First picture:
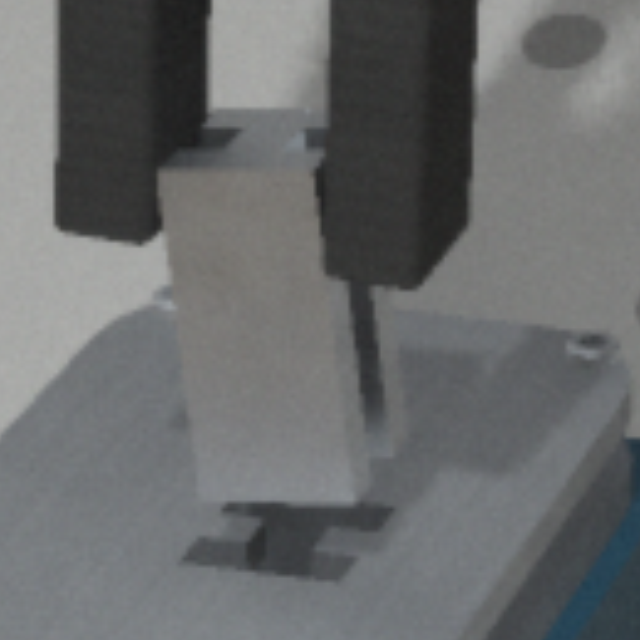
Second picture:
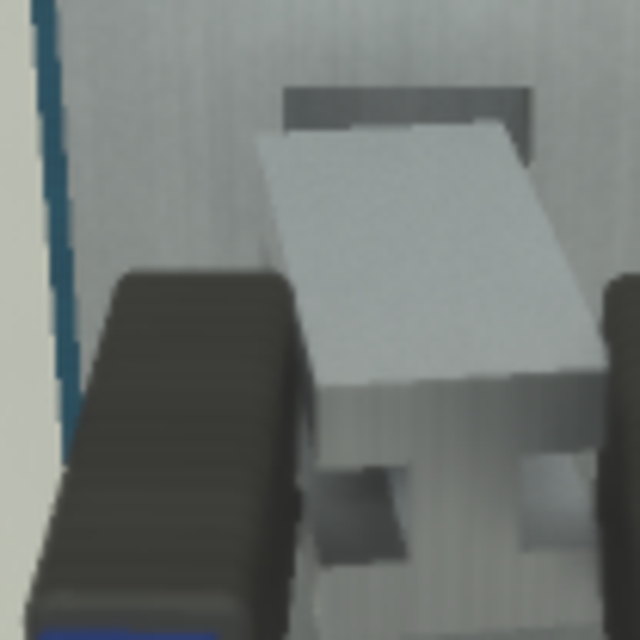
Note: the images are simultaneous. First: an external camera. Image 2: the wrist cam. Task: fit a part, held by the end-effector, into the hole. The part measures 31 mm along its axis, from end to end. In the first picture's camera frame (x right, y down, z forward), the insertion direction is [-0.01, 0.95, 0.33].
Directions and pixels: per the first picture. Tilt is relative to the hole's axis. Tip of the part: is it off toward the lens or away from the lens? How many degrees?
Toward the lens, 3°
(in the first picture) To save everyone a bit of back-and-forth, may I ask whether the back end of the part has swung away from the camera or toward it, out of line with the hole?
Away
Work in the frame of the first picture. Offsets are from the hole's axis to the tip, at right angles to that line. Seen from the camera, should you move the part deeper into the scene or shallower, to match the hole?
Deeper
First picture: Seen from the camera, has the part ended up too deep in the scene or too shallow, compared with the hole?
Too shallow
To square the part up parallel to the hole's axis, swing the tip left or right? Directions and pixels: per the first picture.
left
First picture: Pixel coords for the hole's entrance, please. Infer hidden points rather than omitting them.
(288, 534)
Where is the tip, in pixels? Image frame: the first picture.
(305, 468)
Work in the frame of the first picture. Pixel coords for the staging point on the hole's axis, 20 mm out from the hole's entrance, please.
(282, 328)
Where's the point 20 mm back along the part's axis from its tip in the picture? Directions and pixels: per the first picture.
(278, 257)
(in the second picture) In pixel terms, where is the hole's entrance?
(408, 204)
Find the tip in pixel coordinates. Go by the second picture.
(379, 242)
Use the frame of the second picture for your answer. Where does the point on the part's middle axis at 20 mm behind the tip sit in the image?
(431, 402)
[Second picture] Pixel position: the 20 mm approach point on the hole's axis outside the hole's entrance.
(424, 349)
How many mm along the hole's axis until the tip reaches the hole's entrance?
7.0 mm
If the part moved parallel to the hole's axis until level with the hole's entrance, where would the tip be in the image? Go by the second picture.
(375, 195)
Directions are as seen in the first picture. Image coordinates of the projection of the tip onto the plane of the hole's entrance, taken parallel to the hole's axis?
(307, 540)
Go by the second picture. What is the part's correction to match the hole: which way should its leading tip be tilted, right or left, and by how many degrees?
Right, 6 degrees
